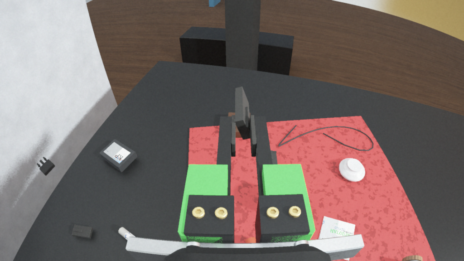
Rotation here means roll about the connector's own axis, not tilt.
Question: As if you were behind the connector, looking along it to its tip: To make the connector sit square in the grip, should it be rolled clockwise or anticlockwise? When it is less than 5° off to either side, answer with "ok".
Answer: Clockwise
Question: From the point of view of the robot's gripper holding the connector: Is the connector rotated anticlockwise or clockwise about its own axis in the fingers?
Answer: Anticlockwise
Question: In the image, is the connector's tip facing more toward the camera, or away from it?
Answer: Away
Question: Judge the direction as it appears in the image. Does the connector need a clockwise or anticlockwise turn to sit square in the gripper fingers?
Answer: Clockwise
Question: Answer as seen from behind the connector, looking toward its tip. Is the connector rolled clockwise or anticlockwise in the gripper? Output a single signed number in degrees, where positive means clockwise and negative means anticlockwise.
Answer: -18
